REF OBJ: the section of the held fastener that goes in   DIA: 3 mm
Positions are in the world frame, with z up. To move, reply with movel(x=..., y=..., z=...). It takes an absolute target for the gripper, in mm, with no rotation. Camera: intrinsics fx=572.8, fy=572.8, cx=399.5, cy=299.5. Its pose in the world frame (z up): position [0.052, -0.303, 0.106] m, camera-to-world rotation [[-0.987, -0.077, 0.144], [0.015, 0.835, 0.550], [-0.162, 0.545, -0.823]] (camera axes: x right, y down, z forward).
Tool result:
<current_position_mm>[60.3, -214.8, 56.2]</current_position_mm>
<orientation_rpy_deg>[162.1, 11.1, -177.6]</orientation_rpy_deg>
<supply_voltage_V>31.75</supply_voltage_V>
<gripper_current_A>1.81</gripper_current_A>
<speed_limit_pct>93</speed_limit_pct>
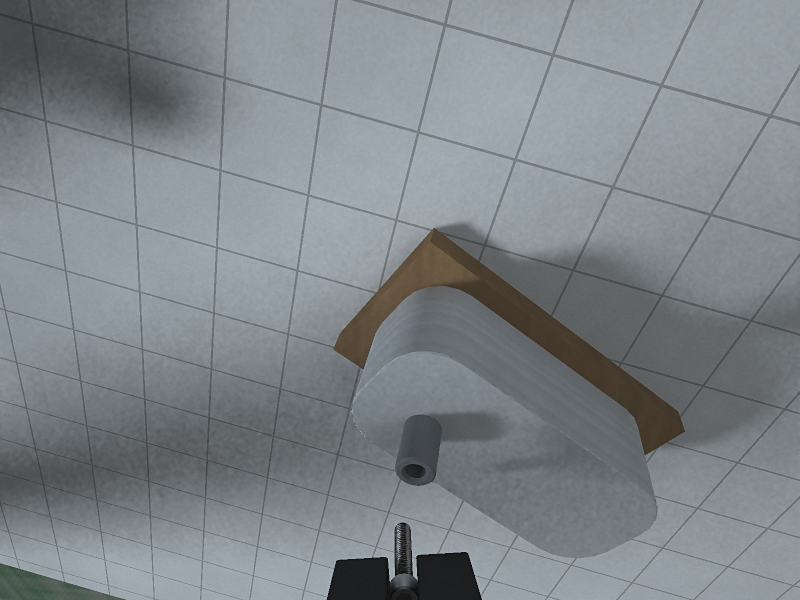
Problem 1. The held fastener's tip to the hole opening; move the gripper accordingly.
movel(x=58.5, y=-226.4, z=52.9)
